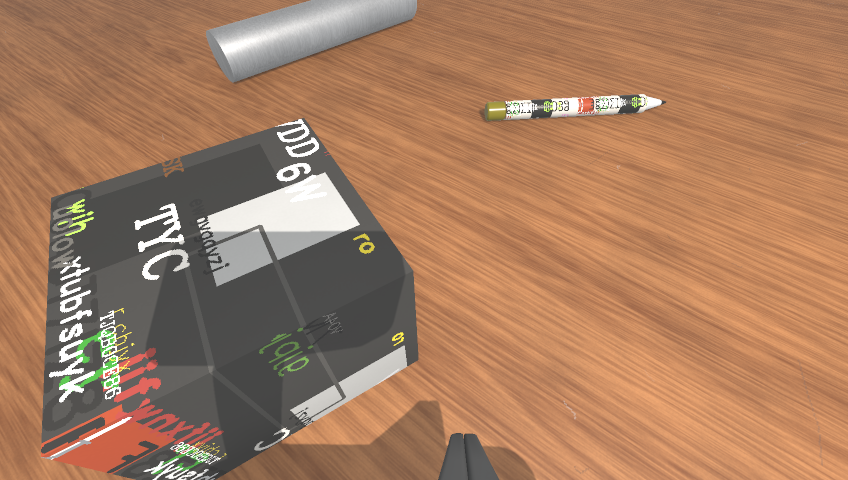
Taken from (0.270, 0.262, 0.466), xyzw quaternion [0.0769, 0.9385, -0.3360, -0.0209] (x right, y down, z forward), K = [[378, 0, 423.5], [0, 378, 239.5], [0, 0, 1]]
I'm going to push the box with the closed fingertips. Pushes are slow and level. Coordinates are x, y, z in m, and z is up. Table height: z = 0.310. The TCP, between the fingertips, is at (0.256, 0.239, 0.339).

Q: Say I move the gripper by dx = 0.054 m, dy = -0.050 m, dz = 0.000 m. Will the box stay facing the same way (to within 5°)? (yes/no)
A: yes

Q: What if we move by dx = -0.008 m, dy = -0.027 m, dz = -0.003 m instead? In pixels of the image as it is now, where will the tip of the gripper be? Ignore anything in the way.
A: (468, 355)

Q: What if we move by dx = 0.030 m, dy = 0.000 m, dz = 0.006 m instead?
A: (362, 454)

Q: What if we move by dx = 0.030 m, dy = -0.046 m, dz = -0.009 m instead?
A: (360, 331)

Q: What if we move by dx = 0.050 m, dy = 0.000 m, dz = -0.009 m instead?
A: (303, 476)

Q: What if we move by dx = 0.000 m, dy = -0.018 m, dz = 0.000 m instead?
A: (451, 381)

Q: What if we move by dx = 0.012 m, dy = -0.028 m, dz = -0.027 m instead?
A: (414, 385)

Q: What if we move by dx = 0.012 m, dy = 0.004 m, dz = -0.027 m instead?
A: (427, 476)
